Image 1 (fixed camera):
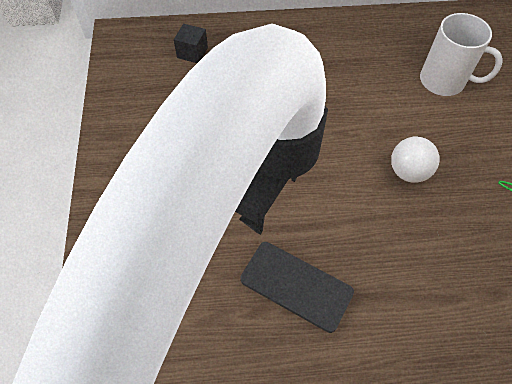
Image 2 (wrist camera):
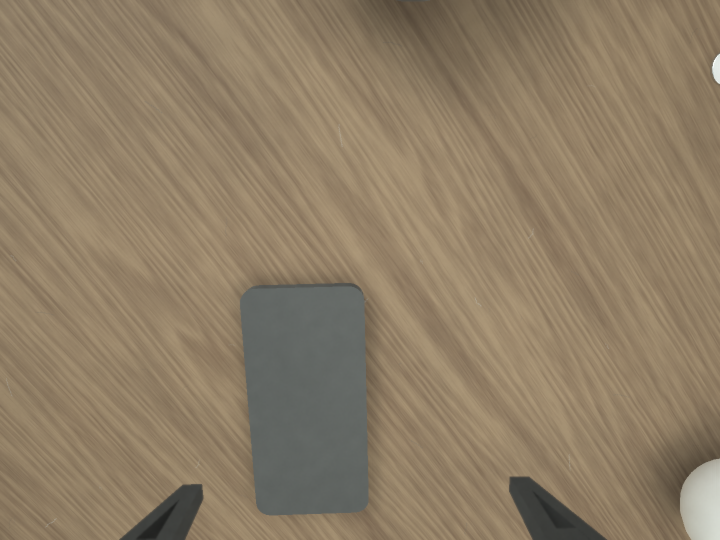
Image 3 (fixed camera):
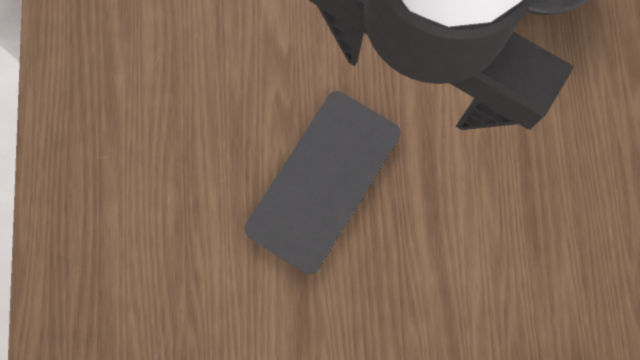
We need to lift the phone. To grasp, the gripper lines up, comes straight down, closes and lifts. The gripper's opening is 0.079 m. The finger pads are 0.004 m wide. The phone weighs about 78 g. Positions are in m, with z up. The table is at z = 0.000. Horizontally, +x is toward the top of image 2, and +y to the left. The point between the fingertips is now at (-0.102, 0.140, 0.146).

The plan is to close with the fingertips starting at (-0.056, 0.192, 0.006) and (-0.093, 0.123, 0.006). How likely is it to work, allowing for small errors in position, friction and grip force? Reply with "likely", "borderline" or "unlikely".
unlikely
